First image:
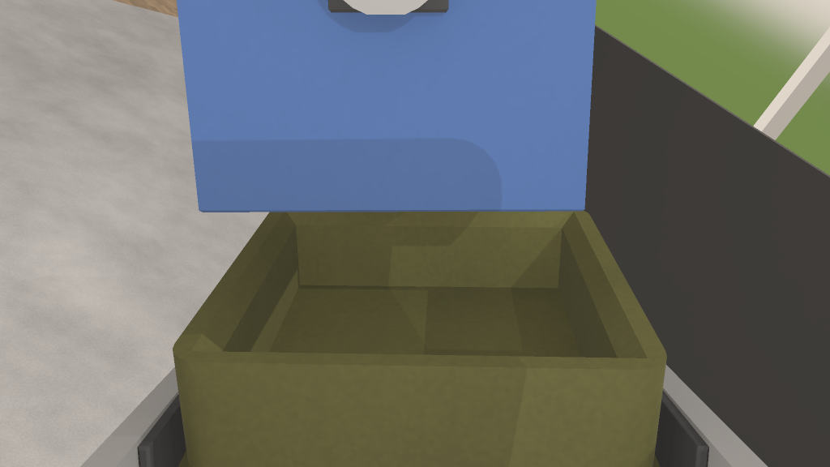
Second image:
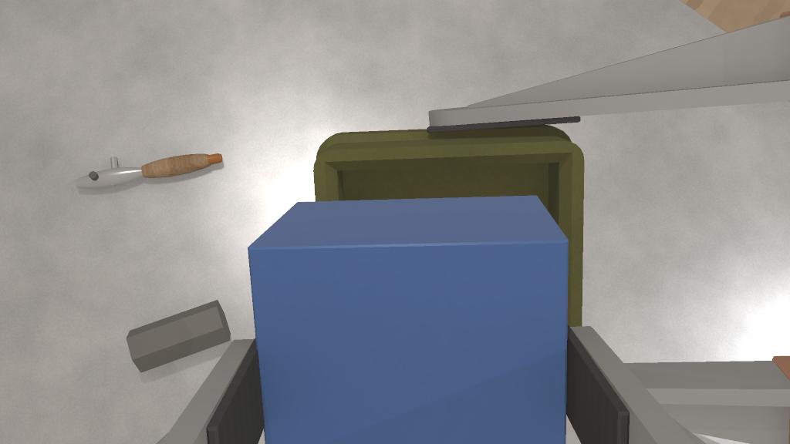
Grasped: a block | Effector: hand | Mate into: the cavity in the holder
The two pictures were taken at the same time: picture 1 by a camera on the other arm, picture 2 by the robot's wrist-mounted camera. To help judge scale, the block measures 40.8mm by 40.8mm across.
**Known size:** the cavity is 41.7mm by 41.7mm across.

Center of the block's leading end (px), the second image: x=419, y=311
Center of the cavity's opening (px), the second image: x=450, y=276
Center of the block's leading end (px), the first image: x=401, y=170
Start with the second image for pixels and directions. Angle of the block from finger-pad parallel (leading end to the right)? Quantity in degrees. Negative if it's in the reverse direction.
+4
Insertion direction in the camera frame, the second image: [0.02, -0.20, 0.98]
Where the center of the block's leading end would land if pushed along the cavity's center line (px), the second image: x=418, y=292
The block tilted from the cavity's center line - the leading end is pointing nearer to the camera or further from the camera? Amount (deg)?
0°
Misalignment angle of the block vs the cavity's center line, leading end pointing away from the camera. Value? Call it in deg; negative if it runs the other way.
0
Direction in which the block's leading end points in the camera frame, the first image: [0.02, 0.95, 0.30]
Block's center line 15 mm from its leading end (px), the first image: x=399, y=54
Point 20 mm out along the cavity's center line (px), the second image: x=457, y=310
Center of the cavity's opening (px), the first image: x=423, y=266
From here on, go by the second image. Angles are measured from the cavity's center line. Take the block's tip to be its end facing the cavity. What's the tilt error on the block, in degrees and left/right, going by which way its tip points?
3° right
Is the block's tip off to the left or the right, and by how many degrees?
The right, 3°
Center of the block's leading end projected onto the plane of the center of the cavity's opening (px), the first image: x=402, y=248
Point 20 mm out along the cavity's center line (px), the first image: x=423, y=111
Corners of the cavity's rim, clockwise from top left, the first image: x=295, y=213, x=562, y=215, x=622, y=348, x=216, y=341
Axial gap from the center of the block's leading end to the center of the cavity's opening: 11.0 mm
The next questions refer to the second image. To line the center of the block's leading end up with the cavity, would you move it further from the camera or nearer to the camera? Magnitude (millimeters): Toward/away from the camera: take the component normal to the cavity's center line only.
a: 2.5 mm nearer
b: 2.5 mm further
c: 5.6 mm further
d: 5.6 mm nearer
a
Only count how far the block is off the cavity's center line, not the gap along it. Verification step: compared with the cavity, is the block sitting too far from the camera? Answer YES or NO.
YES
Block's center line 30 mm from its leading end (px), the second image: x=411, y=387
